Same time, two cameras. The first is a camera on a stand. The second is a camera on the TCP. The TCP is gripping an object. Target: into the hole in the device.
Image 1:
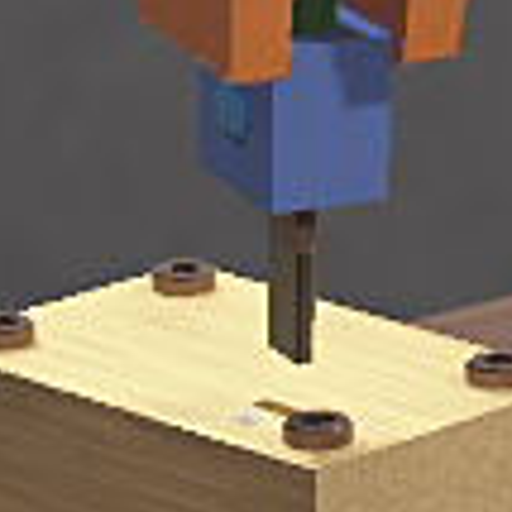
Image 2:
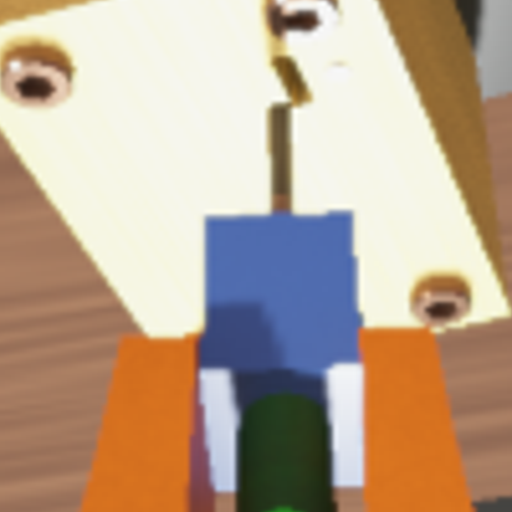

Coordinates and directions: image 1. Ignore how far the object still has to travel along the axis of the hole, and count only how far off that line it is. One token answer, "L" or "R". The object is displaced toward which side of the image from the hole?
R
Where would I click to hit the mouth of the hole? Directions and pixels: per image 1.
(281, 409)
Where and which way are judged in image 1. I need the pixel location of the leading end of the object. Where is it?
(290, 353)
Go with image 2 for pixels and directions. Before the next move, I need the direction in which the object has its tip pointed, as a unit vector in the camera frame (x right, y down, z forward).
[-0.09, -0.74, 0.66]
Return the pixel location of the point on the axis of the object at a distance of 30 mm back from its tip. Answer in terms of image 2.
(285, 438)
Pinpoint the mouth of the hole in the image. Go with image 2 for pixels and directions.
(292, 81)
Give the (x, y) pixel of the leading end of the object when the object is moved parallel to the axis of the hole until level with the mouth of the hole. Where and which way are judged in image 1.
(292, 406)
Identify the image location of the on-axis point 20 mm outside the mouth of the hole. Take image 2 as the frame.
(302, 278)
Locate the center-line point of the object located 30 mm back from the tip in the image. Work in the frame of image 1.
(294, 12)
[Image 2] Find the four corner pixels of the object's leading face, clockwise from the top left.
(266, 101), (291, 101), (293, 154), (269, 155)
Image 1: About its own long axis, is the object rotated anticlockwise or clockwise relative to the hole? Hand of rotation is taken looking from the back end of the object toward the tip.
clockwise
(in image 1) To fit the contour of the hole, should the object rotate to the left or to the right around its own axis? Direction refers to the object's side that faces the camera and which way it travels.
right
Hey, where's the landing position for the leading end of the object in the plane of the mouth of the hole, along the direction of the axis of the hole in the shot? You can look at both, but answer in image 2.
(278, 84)
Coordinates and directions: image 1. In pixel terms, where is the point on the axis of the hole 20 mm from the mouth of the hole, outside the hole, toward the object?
(274, 183)
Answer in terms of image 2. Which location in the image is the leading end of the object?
(280, 128)
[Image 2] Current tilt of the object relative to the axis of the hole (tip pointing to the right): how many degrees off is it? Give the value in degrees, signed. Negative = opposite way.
1
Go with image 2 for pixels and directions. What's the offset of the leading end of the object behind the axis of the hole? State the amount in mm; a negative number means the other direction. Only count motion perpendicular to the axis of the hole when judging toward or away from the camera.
0.3
